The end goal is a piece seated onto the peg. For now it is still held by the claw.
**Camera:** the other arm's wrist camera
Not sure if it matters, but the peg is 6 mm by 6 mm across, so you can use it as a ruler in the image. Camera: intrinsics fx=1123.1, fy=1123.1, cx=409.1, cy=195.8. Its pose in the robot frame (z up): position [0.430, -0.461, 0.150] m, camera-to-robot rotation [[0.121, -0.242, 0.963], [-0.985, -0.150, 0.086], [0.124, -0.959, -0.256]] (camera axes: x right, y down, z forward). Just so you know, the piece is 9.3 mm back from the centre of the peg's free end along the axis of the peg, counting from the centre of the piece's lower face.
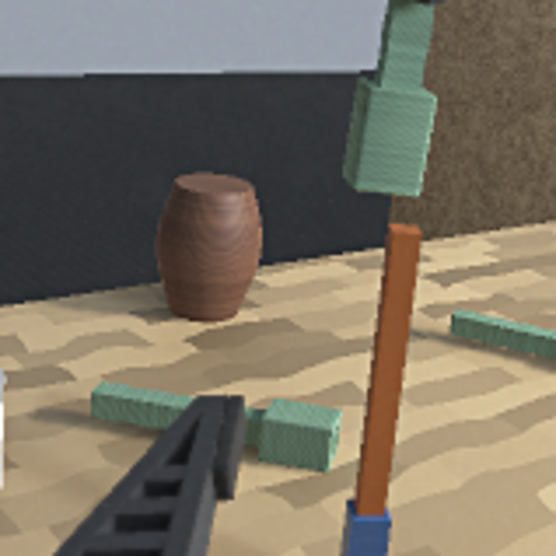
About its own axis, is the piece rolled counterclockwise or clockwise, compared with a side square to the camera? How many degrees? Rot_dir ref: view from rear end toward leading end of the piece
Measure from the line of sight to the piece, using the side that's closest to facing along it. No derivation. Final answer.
counterclockwise, 12 deg
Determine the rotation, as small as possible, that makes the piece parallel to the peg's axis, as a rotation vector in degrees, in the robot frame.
[-2, -3, 0]
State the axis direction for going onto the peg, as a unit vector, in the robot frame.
[0.00, 0.00, -1.00]
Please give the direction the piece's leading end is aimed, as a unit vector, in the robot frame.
[-0.06, 0.04, -1.00]
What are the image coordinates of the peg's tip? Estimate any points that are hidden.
(405, 228)
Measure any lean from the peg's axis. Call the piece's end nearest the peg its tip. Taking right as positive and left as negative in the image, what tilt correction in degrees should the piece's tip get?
3°
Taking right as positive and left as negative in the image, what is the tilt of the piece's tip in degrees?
-3°
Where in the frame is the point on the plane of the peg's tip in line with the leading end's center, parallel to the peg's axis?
(374, 230)
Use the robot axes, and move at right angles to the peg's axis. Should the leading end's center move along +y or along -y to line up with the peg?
-y
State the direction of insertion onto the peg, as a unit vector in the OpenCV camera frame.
[-0.12, 0.96, 0.26]
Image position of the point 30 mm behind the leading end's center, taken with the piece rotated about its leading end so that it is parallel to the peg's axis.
(398, 35)
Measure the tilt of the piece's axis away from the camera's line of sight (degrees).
79 deg
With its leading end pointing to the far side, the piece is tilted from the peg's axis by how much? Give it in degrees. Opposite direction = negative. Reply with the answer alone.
-3
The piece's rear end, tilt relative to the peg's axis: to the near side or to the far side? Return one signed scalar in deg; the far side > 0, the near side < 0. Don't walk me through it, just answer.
3
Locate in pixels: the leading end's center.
(379, 185)
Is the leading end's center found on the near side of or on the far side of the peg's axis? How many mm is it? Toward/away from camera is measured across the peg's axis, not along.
Can't tell exactly from this view: probably between 12.0 mm to the near side and 1.0 mm to the near side. I'd look again from closer, or from another side.
